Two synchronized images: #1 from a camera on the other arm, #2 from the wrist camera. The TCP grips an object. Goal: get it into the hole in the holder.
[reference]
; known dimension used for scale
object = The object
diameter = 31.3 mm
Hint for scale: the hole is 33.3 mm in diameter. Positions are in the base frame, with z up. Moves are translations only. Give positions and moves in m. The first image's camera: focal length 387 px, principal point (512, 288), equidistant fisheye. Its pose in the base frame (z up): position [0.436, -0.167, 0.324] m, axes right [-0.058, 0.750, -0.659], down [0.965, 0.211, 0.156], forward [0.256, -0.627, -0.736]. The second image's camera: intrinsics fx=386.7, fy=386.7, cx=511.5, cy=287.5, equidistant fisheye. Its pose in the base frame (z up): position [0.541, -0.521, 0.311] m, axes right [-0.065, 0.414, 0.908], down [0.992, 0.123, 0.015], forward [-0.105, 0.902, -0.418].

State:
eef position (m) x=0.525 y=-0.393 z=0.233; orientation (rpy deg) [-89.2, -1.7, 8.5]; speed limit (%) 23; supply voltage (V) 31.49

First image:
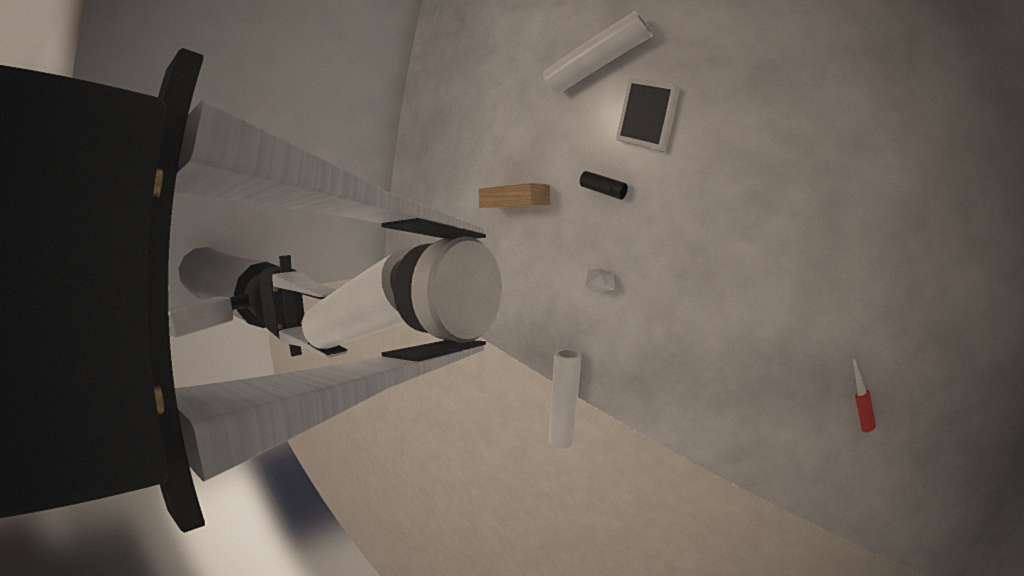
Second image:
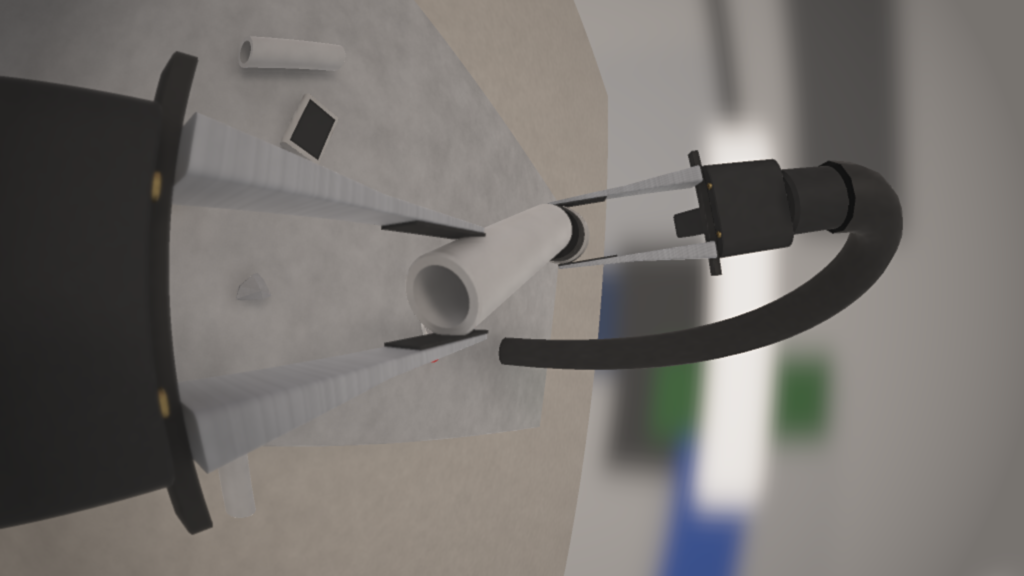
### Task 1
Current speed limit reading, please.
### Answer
23%

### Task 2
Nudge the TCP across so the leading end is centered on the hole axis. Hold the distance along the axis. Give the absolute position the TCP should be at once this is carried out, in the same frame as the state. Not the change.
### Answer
x=0.527 y=-0.393 z=0.234
